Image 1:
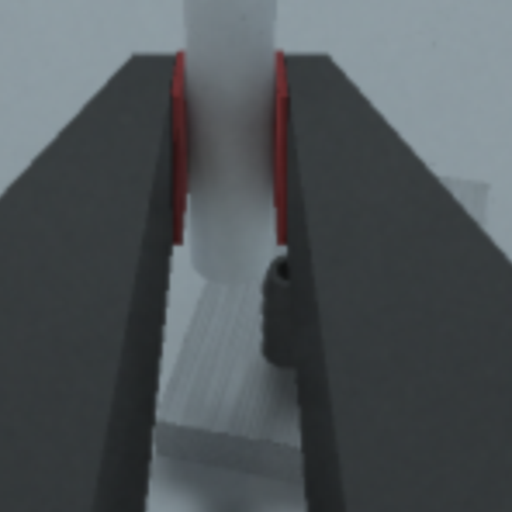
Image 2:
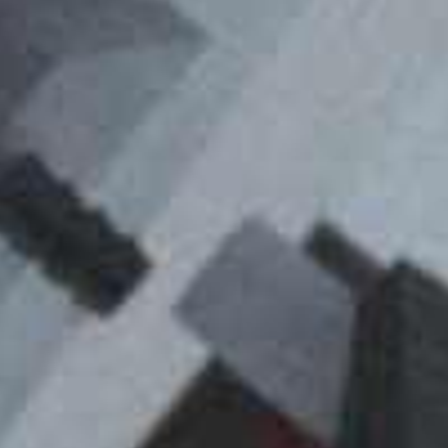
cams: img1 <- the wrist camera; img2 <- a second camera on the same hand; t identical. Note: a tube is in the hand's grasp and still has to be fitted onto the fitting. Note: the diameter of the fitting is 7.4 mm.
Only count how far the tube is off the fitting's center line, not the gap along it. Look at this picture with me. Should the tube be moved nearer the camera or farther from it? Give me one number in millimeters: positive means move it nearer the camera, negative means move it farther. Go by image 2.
-5.0 mm
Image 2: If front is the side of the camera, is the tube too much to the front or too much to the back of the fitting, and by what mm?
Too much to the front, 5.0 mm.
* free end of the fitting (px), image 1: [290, 270]
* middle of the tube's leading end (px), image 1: [230, 257]
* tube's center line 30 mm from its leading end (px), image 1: [230, 50]
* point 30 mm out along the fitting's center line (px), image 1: [295, 68]
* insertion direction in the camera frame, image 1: [0.00, 0.88, 0.47]
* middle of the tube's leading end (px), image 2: [211, 262]
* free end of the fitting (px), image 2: [130, 293]
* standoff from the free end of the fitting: 3.7 mm
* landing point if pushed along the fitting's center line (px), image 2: [174, 231]
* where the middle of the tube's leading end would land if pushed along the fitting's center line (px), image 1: [230, 280]
